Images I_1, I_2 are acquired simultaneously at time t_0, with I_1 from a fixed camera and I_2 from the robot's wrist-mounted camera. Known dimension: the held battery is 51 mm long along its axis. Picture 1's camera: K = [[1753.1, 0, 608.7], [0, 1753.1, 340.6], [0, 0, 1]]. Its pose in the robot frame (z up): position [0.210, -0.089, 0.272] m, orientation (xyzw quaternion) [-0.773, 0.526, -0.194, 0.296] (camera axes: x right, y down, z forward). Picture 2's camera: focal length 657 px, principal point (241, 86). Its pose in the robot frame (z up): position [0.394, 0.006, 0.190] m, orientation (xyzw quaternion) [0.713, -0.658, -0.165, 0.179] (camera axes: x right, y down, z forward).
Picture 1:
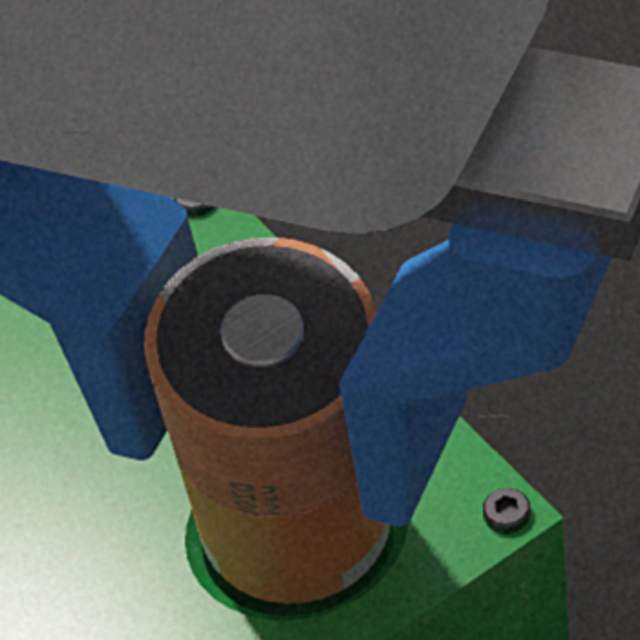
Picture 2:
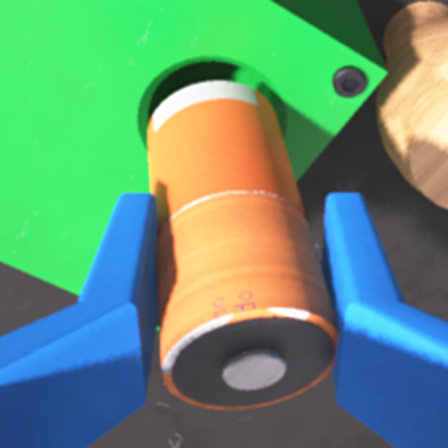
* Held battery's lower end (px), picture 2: (213, 131)

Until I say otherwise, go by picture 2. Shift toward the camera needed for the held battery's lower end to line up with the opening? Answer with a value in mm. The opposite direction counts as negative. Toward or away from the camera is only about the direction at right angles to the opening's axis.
0.1
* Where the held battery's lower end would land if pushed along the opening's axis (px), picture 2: (213, 124)
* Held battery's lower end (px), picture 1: (295, 514)
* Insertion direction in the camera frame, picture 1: [0.01, 0.66, 0.75]
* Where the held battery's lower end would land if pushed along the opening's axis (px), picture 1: (298, 526)
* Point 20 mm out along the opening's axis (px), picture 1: (274, 435)

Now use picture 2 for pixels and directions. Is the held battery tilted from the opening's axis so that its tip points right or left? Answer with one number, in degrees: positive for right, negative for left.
-9
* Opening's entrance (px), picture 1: (297, 525)

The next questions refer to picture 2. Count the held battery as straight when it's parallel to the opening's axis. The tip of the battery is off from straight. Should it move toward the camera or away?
away

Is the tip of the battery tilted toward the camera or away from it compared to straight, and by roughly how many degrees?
Toward the camera, 9°
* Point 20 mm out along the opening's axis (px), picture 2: (207, 182)
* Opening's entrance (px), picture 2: (212, 123)
